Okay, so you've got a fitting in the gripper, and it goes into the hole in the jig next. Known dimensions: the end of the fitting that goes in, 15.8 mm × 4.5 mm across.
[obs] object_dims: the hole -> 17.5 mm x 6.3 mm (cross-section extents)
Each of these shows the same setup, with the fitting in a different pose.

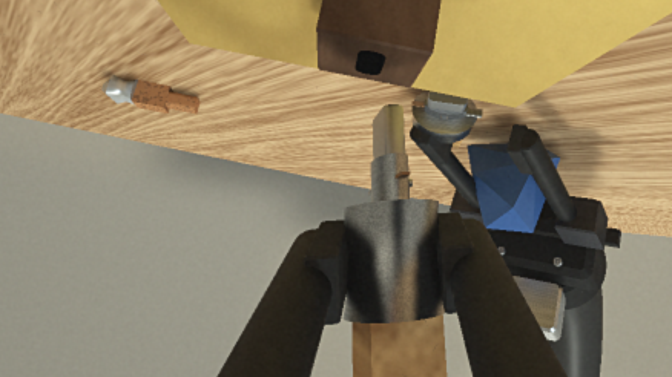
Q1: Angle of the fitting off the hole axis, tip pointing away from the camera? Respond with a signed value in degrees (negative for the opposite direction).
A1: +3
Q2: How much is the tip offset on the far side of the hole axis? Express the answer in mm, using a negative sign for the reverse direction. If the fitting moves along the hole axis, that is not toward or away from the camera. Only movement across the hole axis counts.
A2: +1.1
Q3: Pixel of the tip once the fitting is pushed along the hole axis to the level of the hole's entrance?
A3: [394, 69]

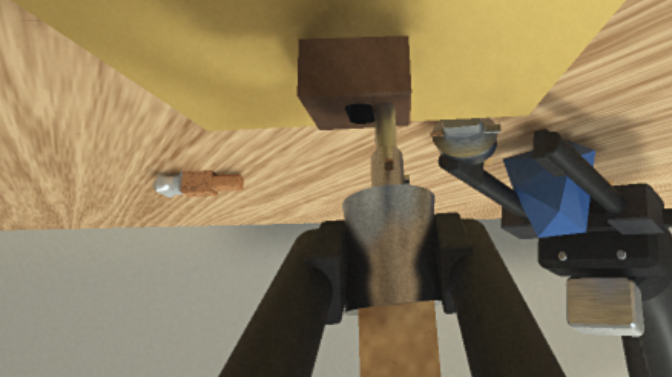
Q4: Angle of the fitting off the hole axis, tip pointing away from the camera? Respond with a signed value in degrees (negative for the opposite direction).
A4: +8
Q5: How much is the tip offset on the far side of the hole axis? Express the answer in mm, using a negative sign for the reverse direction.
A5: -2.0
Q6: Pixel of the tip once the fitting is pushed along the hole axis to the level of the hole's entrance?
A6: [384, 111]

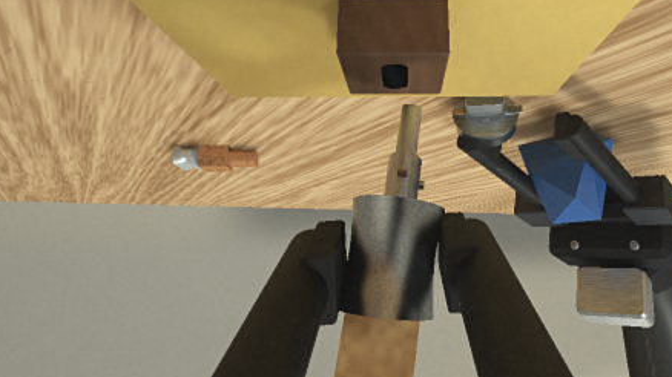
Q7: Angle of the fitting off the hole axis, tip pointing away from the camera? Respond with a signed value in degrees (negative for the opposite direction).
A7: +2
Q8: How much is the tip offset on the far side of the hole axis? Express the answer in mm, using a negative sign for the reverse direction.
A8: -1.8
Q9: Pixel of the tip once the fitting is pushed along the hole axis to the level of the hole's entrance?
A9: [411, 74]

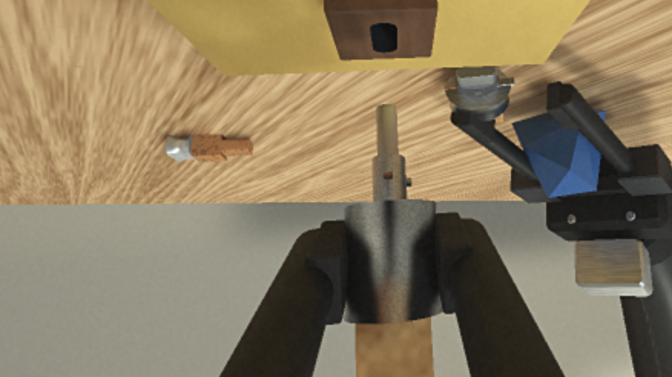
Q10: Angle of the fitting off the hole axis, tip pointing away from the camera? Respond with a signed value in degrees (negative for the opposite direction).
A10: 0
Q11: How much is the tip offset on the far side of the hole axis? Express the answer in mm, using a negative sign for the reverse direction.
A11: 0.0
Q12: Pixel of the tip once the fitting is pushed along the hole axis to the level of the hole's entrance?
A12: [384, 38]

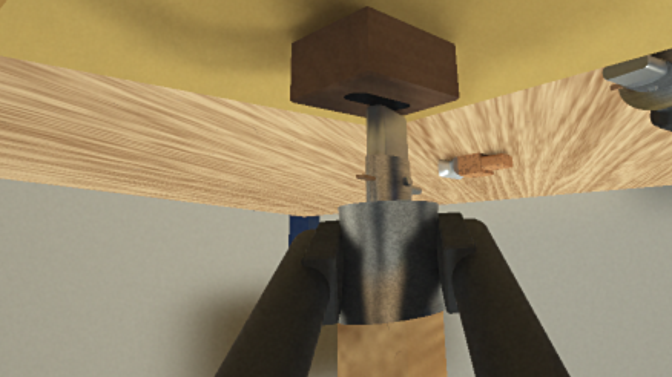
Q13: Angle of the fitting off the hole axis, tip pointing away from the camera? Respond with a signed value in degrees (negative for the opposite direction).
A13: 0
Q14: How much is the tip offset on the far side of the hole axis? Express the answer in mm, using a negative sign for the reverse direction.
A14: +5.3
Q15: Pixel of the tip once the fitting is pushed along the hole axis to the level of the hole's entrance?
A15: [386, 108]

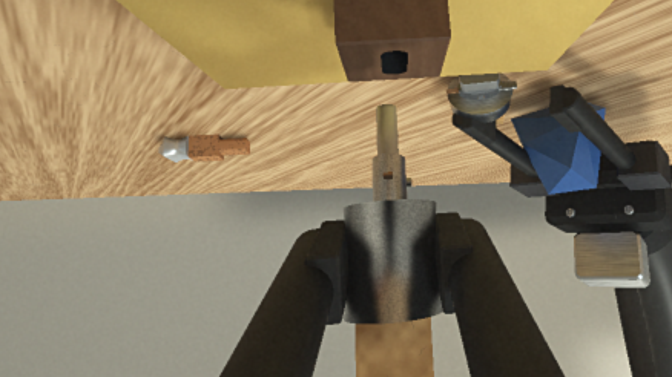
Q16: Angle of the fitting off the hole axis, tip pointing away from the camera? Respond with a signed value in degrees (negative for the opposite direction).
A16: +3
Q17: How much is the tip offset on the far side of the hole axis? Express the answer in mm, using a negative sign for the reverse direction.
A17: -0.1
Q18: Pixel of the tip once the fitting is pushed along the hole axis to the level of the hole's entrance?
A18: [384, 63]

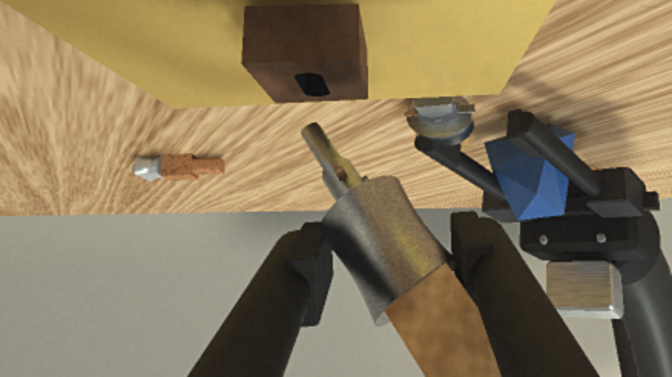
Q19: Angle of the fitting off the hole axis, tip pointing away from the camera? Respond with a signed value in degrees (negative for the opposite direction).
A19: +19
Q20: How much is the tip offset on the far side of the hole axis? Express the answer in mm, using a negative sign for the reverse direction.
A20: +3.1
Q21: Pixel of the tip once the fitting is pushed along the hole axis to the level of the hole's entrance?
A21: [315, 89]

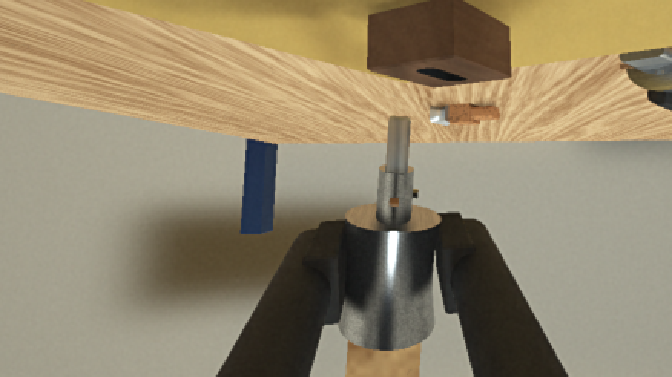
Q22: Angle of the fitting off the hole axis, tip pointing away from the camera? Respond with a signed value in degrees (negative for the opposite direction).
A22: -8
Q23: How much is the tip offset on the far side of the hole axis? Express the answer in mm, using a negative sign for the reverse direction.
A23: -14.0
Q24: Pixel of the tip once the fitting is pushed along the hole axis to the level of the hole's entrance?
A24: [400, 62]
